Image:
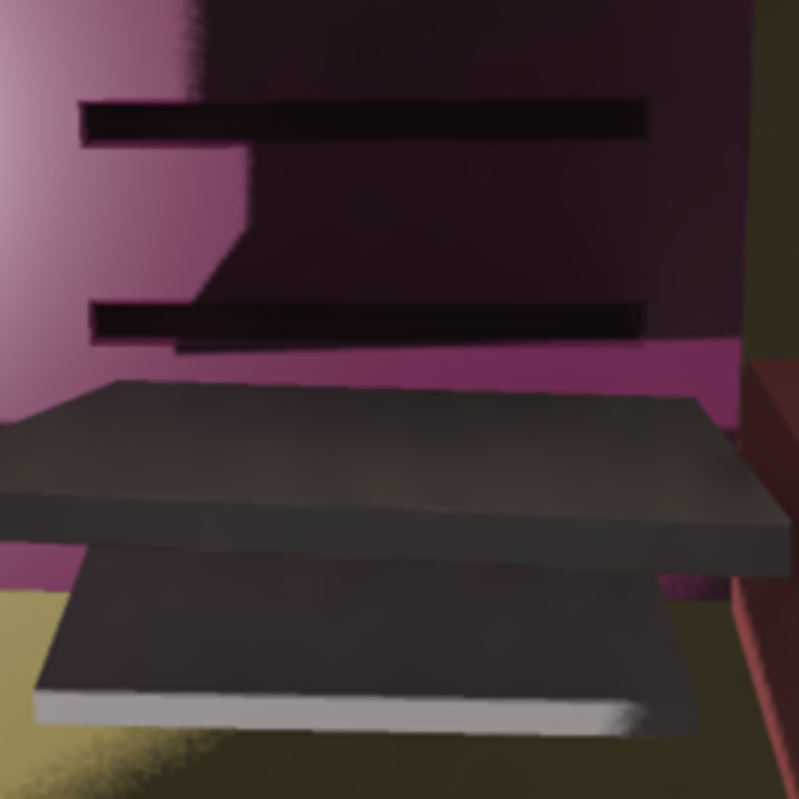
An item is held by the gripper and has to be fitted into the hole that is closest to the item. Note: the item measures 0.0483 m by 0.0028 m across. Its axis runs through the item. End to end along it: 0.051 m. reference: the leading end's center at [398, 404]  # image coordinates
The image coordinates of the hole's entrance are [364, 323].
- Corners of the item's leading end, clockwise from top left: [118, 379], [694, 396], [695, 431], [118, 412]
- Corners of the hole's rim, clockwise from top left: [93, 304], [642, 305], [641, 342], [94, 341]
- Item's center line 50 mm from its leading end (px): [310, 524]
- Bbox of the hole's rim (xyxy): [93, 304, 642, 342]
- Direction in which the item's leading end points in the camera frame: [0.16, 0.08, 0.98]
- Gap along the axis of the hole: 9.9 mm
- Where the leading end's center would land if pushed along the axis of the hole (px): [397, 360]
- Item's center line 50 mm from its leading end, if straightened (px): [404, 789]
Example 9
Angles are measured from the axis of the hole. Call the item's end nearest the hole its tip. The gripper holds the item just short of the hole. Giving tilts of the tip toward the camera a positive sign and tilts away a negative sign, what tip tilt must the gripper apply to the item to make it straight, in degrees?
+16°
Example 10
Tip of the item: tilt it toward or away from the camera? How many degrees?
Toward, 16°
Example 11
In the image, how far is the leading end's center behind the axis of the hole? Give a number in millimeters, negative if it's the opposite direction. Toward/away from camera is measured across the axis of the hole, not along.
3.4
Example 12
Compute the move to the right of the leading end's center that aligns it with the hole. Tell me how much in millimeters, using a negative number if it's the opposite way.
-3.0
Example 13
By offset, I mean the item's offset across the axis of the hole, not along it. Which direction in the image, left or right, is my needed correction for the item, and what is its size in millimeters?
Left, 3.0 mm
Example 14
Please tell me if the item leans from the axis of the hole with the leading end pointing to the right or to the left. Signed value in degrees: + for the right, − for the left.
6
